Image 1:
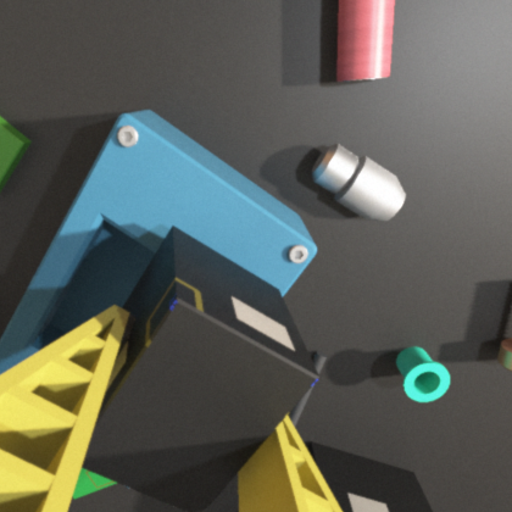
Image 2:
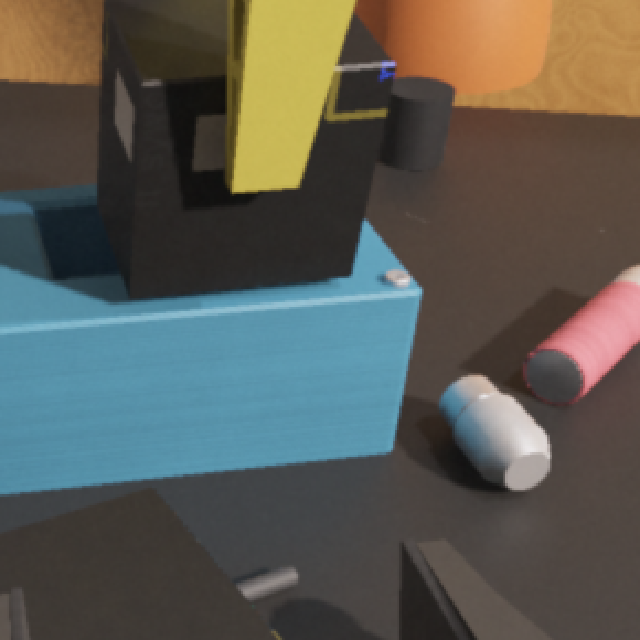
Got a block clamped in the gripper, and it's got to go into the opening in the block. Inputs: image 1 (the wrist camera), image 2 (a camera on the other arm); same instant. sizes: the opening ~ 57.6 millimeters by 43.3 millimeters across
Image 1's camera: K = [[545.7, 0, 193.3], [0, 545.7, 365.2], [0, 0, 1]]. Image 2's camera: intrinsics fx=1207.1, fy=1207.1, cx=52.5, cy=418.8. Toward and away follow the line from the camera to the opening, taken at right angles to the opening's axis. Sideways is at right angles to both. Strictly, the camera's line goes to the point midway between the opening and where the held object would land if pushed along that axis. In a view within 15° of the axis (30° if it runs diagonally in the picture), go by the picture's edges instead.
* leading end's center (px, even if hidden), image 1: (182, 323)
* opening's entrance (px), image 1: (115, 319)
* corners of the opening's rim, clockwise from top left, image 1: (101, 220), (208, 289), (127, 404), (29, 347)
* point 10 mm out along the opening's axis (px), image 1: (110, 330)
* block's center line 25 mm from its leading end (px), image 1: (185, 358)
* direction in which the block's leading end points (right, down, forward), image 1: [-0.05, -0.51, 0.86]
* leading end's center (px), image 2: (219, 240)
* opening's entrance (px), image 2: (146, 230)
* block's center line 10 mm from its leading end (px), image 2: (222, 208)
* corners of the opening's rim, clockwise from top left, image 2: (32, 204), (227, 188), (270, 258), (55, 277)
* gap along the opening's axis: 5.7 mm
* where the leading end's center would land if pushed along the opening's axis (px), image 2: (217, 260)
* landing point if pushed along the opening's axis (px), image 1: (183, 317)
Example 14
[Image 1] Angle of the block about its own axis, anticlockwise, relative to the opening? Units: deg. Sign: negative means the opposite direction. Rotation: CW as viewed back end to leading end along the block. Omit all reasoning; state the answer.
0.7
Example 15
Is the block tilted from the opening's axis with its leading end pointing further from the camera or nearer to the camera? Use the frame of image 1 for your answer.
nearer
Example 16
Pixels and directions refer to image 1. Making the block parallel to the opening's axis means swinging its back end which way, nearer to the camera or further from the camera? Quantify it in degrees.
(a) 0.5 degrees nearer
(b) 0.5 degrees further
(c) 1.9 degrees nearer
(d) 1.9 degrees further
c
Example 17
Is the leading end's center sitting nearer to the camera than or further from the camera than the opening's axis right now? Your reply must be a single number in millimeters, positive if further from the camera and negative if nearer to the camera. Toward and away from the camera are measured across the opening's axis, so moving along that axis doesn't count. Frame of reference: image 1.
-10.1
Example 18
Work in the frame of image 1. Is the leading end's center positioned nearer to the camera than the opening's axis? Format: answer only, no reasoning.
yes
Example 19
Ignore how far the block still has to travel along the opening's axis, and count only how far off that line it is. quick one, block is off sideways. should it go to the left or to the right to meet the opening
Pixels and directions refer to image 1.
to the left
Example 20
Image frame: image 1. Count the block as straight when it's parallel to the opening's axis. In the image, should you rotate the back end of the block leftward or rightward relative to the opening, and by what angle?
Leftward, 7.5°
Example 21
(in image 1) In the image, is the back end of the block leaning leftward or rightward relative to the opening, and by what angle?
Rightward, 7.5°
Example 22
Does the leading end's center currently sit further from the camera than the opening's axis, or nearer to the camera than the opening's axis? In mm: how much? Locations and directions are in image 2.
15.8 mm nearer
